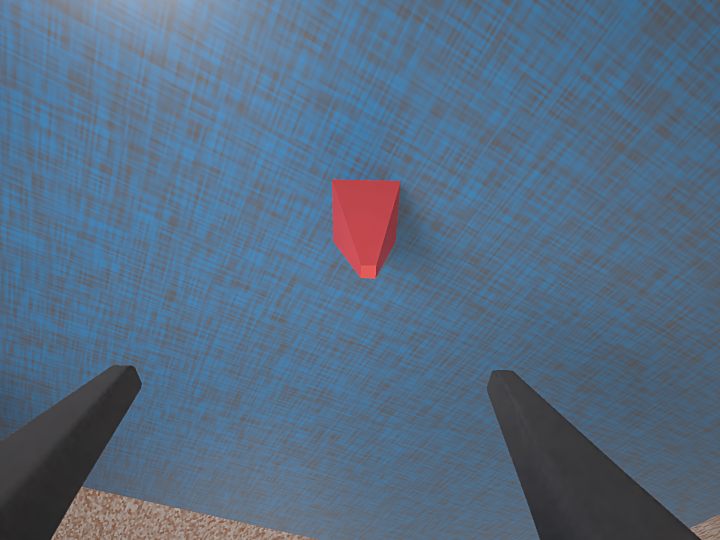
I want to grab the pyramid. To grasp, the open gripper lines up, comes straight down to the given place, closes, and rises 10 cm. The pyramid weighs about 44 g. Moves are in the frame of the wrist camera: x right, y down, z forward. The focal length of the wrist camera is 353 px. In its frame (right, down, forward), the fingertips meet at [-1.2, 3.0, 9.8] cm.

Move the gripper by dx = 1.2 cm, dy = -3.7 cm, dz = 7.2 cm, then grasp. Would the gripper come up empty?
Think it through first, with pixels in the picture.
Open fingertips: [257, 253] and [459, 257]
Their height above the table: 6.1 cm
Way in: clear.
The fingers overlap it by 1.0 cm from their tips.
Width at the pads: 1.1 cm
Once gripped, the pads press on it about 15° from head-on.
Weight: about 44 g
Center of mass: [366, 226], 0.3 cm horizontally from the middle of where it's gripped
The pads can hold that.
Answer: No
